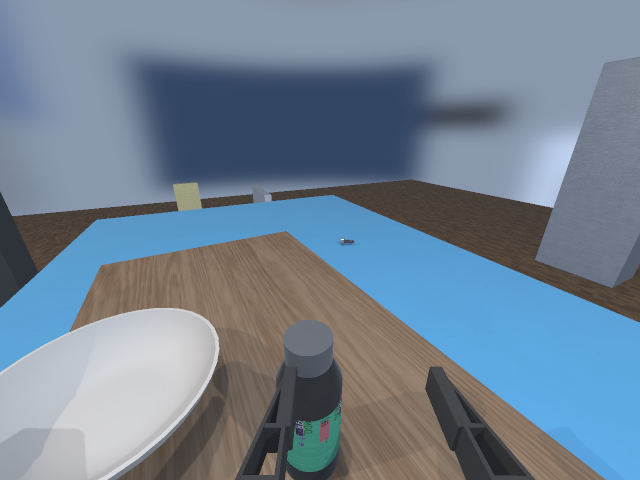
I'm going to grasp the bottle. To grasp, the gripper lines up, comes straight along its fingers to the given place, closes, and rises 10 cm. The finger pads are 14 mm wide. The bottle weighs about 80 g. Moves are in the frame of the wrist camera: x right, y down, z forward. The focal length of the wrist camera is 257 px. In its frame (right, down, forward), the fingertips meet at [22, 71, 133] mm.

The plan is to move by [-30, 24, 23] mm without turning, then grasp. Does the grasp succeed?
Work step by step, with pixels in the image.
Open fingertips: [251, 397] and [361, 397]
Their height above the table: 60 mm
Way in: clear.
The fingers overlap it by 16 mm from their tips.
Width at the pads: 38 mm
Once gripped, the pads press on it about 15° from head-on.
Weight: about 80 g
Center of mass: [310, 405]
The pads can hold that.
Answer: Yes
